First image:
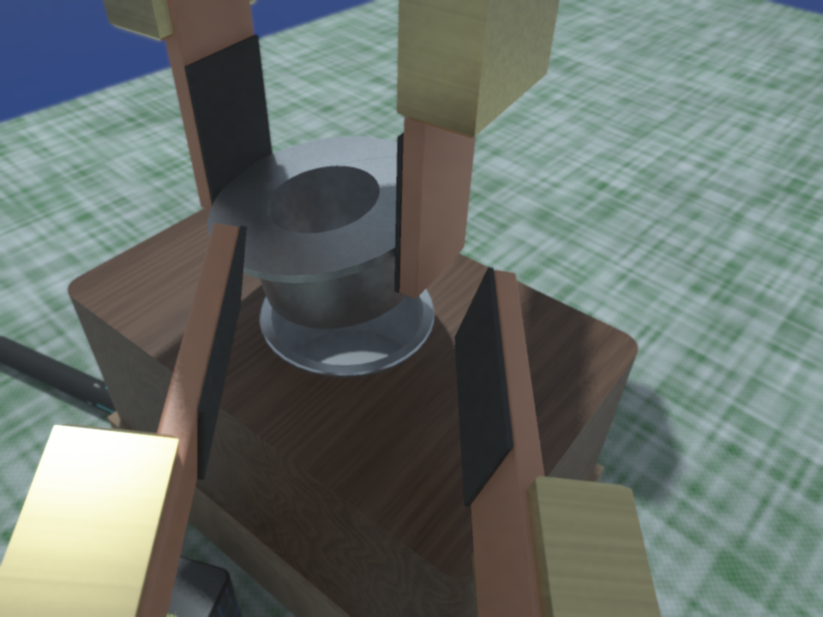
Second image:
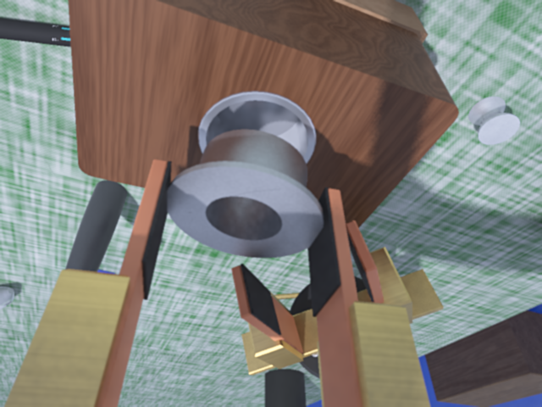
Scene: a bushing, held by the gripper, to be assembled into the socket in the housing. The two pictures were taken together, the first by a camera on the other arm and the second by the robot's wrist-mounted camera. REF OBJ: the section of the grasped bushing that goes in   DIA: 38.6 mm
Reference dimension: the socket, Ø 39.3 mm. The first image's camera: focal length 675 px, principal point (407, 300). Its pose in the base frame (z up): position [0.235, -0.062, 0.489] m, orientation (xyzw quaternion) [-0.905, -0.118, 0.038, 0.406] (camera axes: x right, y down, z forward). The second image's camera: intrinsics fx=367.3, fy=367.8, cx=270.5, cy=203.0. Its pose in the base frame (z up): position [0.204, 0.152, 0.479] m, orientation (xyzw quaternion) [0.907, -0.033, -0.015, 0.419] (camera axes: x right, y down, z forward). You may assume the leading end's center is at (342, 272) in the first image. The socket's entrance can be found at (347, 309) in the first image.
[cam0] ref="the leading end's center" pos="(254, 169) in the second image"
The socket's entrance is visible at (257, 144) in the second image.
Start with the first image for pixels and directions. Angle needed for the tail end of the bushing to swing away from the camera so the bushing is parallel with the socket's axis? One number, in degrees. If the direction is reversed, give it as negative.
1
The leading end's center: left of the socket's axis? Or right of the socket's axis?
Left
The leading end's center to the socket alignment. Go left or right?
Right
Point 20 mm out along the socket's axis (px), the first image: (345, 247)
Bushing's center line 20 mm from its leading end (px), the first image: (325, 205)
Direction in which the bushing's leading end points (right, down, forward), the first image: [0.13, 0.72, 0.68]
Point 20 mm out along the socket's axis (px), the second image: (255, 181)
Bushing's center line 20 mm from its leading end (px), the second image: (245, 214)
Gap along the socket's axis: 13.0 mm
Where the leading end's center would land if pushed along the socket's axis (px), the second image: (255, 145)
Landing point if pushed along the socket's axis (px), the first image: (344, 310)
